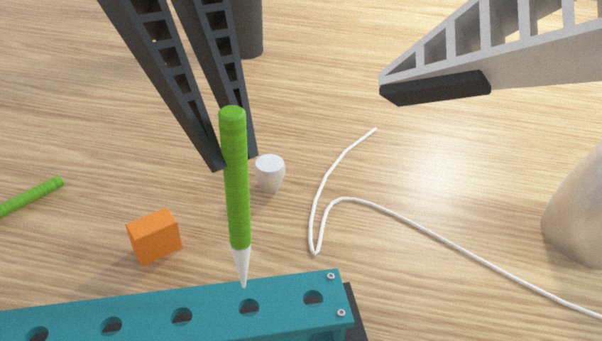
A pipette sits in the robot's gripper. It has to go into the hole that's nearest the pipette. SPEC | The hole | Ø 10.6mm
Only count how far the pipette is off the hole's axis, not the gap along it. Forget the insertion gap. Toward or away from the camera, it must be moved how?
Toward the camera
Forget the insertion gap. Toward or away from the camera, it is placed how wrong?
Too far away from the camera
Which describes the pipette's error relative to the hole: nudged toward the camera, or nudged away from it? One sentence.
It's nudged away from the camera.
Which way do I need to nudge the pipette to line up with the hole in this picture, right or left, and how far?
Right, 1.8 mm
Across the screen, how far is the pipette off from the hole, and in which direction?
1.8 mm to the left
